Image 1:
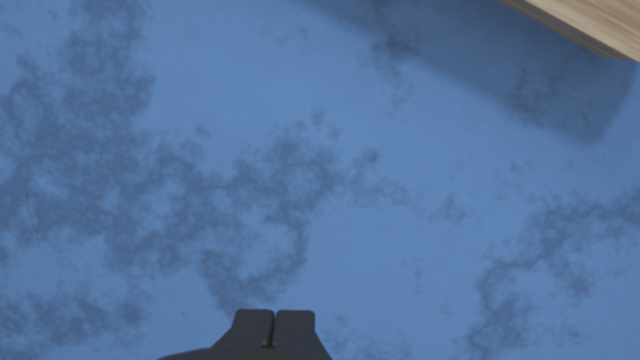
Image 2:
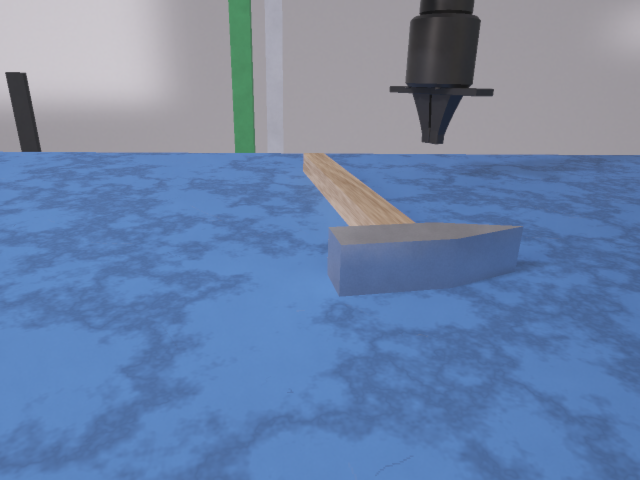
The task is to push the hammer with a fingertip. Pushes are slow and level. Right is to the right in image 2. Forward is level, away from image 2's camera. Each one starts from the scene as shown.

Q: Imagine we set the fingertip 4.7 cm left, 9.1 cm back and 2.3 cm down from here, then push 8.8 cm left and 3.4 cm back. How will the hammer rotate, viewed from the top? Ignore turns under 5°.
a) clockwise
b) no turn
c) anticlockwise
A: c

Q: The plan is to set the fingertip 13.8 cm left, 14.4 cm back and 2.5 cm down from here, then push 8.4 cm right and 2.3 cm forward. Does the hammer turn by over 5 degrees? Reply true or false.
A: true

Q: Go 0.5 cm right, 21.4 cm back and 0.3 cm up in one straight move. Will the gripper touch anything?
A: No

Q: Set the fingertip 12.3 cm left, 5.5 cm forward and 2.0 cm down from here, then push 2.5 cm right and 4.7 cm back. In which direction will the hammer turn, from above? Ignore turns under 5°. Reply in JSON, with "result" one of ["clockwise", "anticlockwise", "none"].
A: {"result": "none"}

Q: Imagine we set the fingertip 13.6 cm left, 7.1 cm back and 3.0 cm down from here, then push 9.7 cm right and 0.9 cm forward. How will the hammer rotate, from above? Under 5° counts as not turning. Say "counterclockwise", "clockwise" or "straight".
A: clockwise

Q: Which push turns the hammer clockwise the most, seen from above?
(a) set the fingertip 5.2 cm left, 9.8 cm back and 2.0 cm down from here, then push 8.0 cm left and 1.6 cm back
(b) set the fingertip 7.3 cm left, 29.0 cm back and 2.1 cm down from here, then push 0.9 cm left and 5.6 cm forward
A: (b)

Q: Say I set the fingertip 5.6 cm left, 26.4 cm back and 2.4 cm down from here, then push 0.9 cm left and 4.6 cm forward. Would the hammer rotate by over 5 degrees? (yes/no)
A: no

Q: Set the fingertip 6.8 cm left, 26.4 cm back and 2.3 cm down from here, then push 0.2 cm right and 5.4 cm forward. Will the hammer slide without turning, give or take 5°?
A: Yes.

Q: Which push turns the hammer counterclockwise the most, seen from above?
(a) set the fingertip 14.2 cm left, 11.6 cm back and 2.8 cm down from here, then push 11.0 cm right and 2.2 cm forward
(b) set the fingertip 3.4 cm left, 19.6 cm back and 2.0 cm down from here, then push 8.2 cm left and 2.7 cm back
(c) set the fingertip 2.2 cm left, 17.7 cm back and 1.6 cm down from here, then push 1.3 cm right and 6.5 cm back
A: (b)

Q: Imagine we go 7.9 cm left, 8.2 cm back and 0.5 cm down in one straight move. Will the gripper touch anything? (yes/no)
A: no
